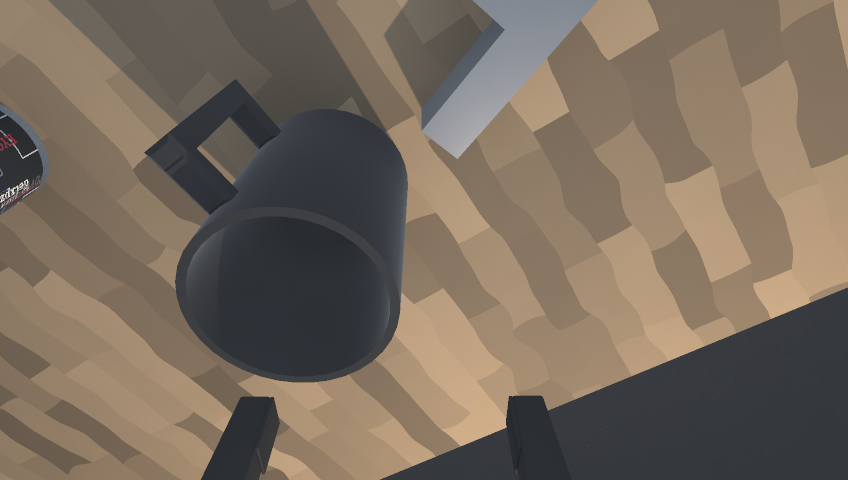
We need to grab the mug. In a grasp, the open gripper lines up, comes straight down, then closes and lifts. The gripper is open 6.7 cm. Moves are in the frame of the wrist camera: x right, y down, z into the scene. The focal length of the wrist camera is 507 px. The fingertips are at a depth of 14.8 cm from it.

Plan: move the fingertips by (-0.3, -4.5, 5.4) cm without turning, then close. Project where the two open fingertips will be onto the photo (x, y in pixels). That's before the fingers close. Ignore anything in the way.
(309, 251) and (478, 250)

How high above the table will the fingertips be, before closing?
7.0 cm

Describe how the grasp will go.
It's held firmly, and lifts cleanly.

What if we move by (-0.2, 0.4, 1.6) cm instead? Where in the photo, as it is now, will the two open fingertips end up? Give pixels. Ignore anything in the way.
(284, 405) and (491, 405)

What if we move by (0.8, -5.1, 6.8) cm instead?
(342, 235) and (499, 235)
